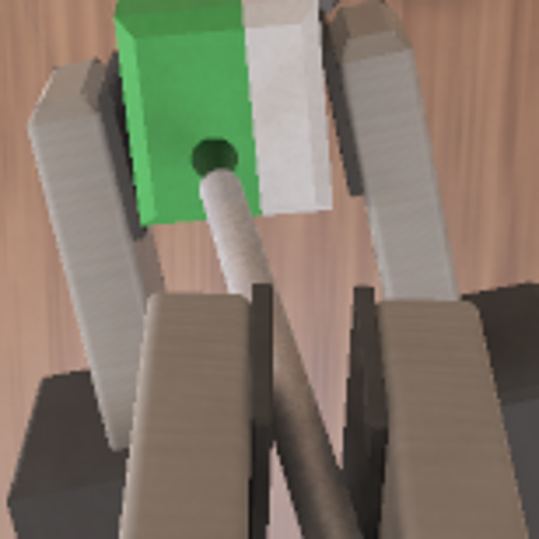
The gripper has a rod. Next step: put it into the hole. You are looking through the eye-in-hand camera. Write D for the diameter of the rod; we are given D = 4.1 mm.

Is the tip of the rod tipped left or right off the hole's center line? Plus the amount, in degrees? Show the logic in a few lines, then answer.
Tip at (219, 184)
30 mm back along its center line: (279, 373)
If it were straight, that would be at (218, 353)
The difference has a component of 61.7 px right
At about 12.42 px/mm, that's 61.7 / 12.42 = 5.0 mm
Its back end leans asin(5.0 / 30) = 10° that way, so its tip points left
So: 10° left
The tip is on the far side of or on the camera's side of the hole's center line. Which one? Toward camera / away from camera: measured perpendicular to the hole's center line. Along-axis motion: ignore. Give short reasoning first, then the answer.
Tip at (219, 184), hole at (214, 158)
Gap along the axis ≈ 3.8 mm
Pushed straight in, it lands at (219, 167)
Its miss has a component of 8.5 px away from the camera
Scale that way ≈ 8.93 px/mm
Offset = 8.5 / 8.93 = 1.0 mm
So: Far side
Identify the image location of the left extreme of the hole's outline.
(190, 158)
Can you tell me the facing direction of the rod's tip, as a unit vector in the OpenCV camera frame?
[-0.18, -0.43, 0.89]
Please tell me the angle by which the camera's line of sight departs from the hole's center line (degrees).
26
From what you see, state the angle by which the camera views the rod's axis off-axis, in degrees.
32
